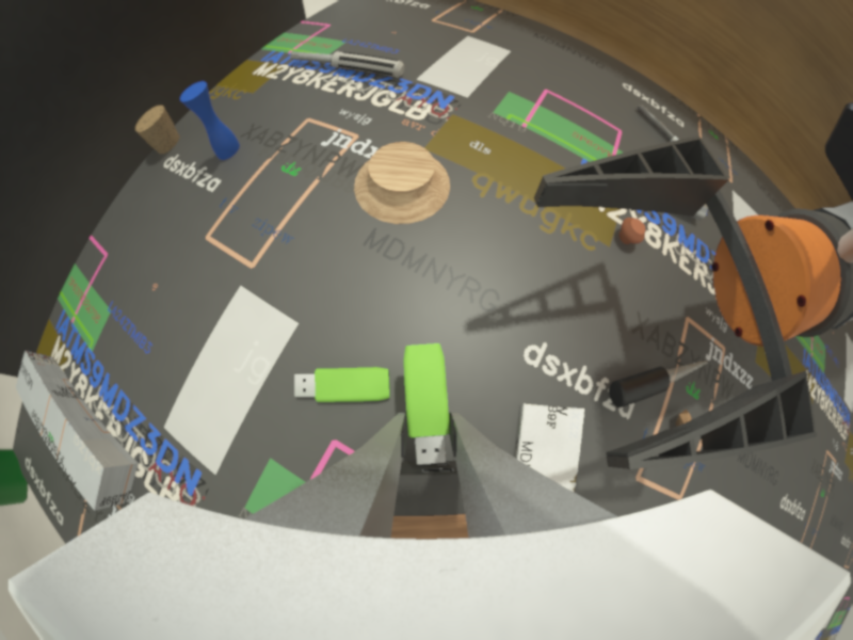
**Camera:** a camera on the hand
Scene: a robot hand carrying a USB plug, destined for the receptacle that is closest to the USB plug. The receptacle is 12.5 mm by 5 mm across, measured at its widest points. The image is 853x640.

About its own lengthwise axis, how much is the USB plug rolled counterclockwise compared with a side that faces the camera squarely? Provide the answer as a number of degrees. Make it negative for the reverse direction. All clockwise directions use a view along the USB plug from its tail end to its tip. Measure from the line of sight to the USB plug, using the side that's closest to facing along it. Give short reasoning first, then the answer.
Across its tip, its midline runs from (417,463) to (445,461)
Square to the camera, that would run from (417,463) to (445,461)
So it's rolled about 0°
=> 0
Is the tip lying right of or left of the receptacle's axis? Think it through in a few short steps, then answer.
Tip at (431,462), receptacle at (437,470)
Gap along the axis ≈ 4.0 mm
Pushed straight in, it lands at (431,471)
Its miss has a component of 6.6 px left
Scale that way ≈ 2.34 px/mm
Offset = 6.6 / 2.34 = 2.8 mm
=> Left
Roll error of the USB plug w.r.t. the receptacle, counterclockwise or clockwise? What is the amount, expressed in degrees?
3° clockwise
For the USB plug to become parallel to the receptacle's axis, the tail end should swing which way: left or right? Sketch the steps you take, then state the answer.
Tip at (431,462)
50 mm back along its center line: (422,347)
If it were straight, that would be at (429,347)
The difference has a component of 6.9 px left
At about 2.3 px/mm, that's 6.9 / 2.3 = 3.0 mm
Its tail end leans asin(3.0 / 50) = 3° that way, so its tip points right
=> Right
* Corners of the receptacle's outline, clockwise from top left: (423,469), (451,468), (452,470), (423,471)
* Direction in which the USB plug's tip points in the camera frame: [0.07, 0.97, -0.25]
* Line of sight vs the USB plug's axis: 80°
